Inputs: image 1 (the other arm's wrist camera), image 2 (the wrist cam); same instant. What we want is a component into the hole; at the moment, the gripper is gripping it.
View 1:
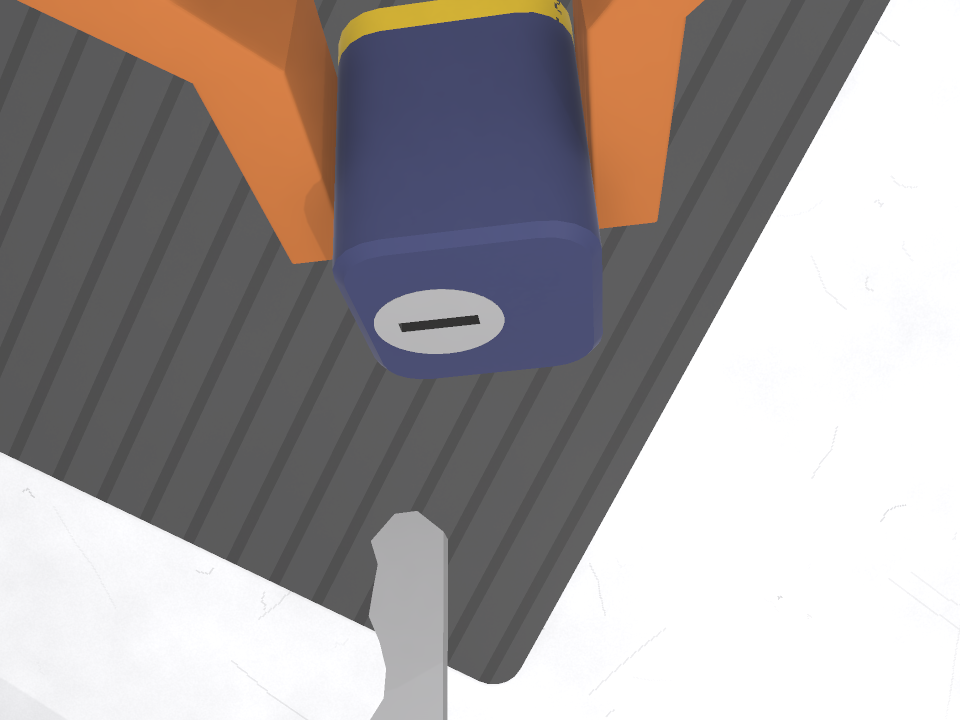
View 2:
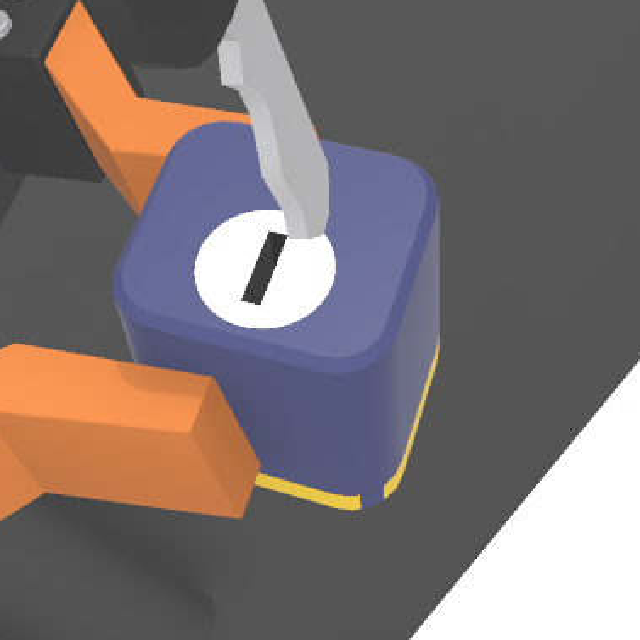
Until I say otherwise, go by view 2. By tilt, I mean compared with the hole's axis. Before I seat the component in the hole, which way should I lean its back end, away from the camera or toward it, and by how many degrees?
Toward the camera, by 5 degrees.
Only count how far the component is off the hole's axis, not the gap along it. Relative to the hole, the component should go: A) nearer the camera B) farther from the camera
B
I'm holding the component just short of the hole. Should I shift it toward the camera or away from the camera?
I should shift it away from the camera.
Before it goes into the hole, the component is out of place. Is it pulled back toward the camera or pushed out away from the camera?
Pulled back
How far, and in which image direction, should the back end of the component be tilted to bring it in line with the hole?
11° to the right
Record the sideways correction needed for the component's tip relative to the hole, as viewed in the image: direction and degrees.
Left, 11°
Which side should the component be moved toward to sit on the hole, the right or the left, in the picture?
left
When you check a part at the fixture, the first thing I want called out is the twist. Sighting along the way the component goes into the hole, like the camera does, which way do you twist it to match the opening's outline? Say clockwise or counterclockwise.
clockwise
